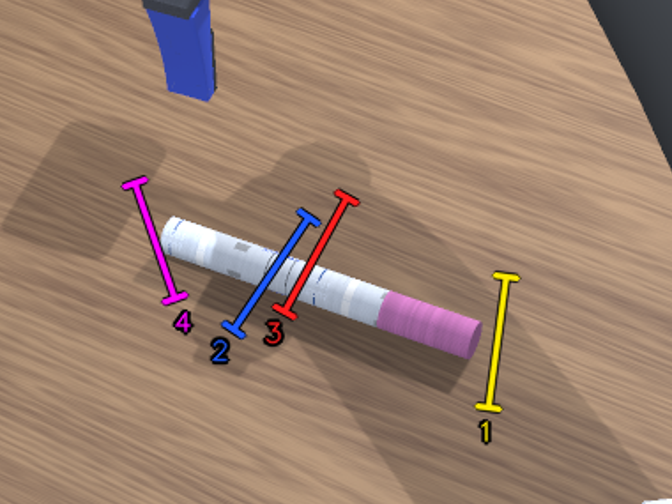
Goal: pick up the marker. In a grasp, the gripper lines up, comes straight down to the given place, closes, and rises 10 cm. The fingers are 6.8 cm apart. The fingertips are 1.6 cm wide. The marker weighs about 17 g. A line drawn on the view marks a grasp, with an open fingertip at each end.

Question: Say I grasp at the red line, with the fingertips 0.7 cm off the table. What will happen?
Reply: It's held firmly, and lifts cleanly.
